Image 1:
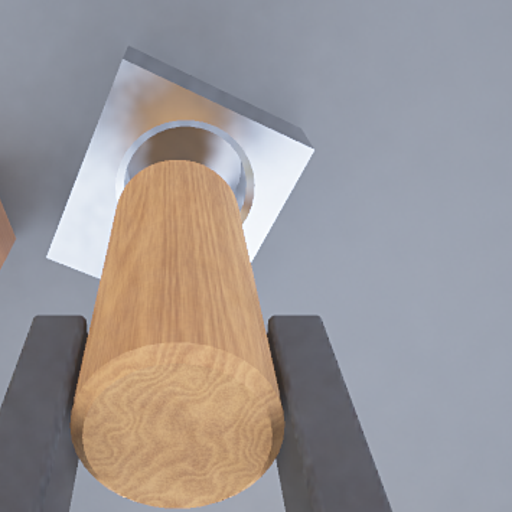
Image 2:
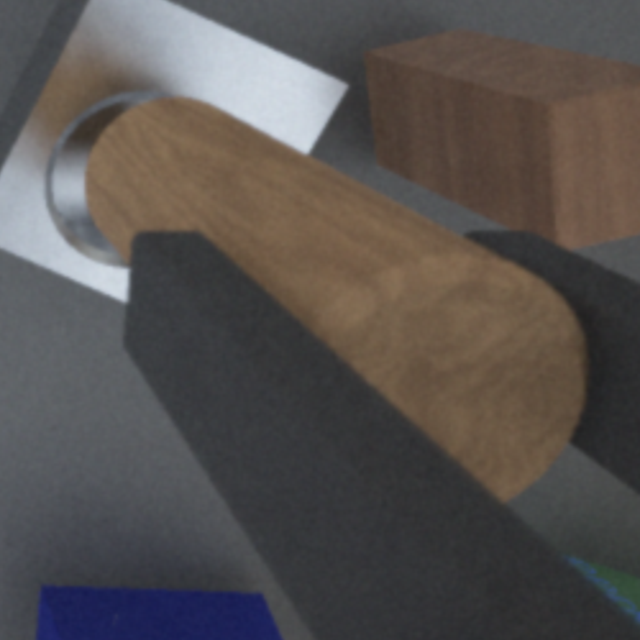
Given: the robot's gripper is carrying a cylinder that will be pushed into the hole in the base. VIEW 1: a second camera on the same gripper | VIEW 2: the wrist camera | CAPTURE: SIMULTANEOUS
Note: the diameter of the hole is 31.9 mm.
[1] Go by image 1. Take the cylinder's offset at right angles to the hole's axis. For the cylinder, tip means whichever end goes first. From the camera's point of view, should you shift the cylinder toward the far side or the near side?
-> The near side
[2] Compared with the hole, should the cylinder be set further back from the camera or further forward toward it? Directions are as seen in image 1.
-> Further forward
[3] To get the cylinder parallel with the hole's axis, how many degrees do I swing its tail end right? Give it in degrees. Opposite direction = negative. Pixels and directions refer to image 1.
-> 0.0
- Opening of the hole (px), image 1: (185, 191)
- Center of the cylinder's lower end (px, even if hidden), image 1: (177, 218)
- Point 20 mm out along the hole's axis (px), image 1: (186, 220)
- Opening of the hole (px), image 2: (137, 181)
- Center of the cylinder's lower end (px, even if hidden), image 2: (165, 176)
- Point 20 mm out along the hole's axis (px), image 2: (172, 214)
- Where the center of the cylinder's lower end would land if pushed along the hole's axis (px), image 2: (149, 163)
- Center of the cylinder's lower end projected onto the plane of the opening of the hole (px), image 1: (177, 204)
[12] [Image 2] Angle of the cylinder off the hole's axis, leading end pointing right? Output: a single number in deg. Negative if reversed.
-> 0.0
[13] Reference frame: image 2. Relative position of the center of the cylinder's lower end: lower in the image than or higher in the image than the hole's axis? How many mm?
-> Higher, 3.8 mm
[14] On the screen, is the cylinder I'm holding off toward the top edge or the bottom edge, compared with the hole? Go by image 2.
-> top
